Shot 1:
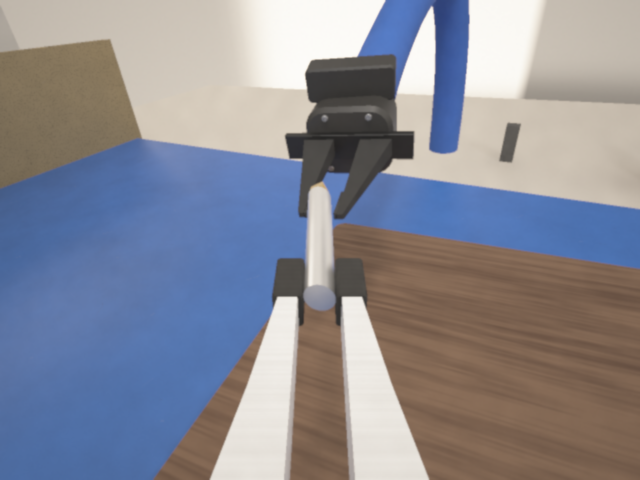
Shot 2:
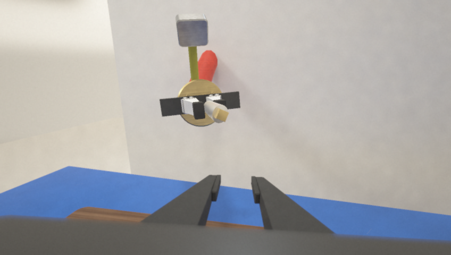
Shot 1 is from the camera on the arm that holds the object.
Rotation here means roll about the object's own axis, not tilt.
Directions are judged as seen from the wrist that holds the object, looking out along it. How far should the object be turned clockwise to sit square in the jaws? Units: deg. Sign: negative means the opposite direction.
28
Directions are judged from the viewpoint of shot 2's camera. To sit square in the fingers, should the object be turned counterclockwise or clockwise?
counterclockwise
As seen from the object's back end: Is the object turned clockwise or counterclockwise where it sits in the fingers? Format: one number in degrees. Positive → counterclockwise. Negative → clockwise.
28
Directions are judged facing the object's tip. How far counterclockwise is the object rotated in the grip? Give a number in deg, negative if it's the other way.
-28
